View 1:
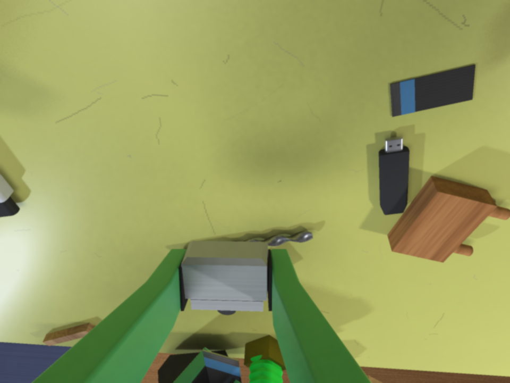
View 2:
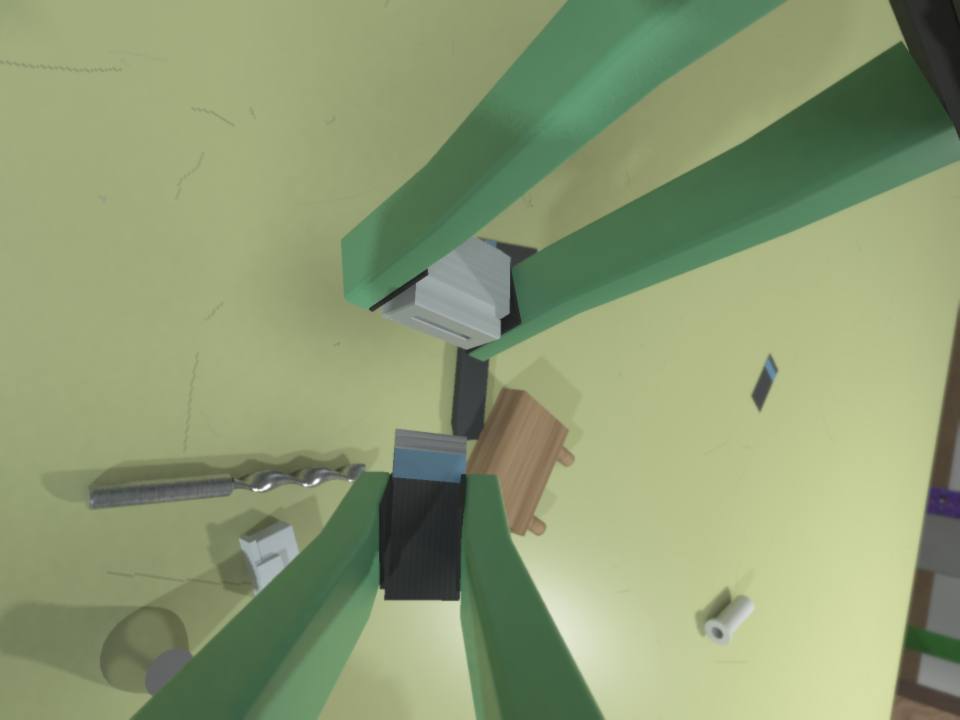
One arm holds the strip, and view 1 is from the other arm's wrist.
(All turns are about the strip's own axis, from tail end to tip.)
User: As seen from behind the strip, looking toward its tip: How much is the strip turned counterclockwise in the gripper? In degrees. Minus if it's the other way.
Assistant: -27.8
